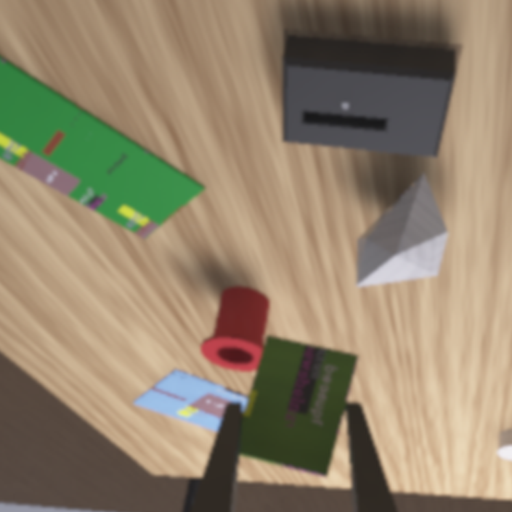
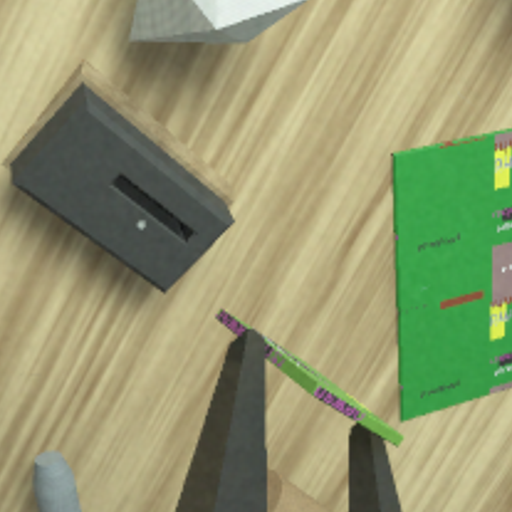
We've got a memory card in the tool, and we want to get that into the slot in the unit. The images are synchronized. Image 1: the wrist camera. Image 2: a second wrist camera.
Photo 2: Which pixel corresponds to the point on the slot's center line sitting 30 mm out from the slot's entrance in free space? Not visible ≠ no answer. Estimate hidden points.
(173, 266)
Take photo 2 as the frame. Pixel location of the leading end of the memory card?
(261, 340)
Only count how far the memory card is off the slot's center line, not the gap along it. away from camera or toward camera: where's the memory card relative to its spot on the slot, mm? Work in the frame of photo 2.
toward camera, 6.2 mm
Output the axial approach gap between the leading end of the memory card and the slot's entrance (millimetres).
78.0 mm
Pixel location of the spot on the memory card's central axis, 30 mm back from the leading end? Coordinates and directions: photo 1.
(281, 457)
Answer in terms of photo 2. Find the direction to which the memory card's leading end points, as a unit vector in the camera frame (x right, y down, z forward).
[-0.54, -0.41, 0.73]
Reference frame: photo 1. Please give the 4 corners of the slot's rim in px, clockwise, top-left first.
(303, 111), (386, 119), (384, 129), (302, 122)
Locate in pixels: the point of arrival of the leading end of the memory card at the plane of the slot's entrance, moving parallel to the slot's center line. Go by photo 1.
(341, 157)
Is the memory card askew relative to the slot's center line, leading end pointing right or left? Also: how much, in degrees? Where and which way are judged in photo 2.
Left, 18°
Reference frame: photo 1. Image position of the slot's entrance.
(344, 120)
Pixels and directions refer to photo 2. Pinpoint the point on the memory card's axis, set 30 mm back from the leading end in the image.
(353, 412)
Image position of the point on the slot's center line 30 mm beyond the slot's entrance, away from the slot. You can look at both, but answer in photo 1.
(334, 183)
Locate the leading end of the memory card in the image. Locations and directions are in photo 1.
(312, 345)
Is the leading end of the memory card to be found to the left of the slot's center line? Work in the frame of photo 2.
No
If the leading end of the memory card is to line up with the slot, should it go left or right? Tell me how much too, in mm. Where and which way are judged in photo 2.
Left, 11.4 mm
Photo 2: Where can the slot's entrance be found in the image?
(154, 210)
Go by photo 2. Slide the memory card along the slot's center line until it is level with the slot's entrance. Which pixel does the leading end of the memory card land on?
(188, 173)
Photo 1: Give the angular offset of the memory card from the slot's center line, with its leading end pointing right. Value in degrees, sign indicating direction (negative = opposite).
+7
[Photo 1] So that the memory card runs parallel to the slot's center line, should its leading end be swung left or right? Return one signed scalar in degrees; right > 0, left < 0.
-7
